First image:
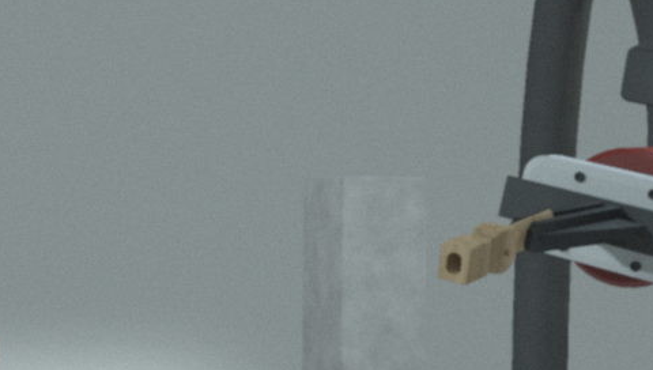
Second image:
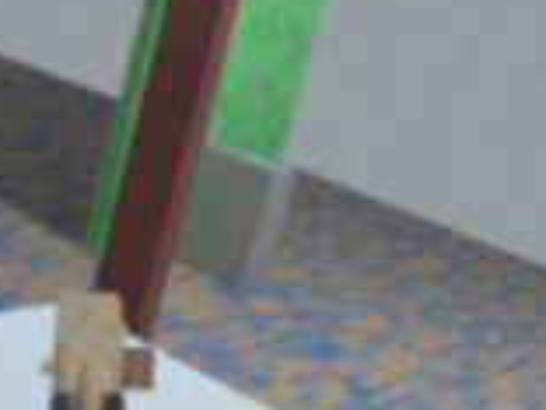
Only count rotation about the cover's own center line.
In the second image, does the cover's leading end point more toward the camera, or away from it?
away
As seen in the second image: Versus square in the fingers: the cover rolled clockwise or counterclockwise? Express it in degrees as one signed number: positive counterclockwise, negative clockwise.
-3
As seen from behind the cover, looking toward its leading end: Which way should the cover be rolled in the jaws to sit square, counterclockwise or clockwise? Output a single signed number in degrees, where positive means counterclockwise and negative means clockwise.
+3
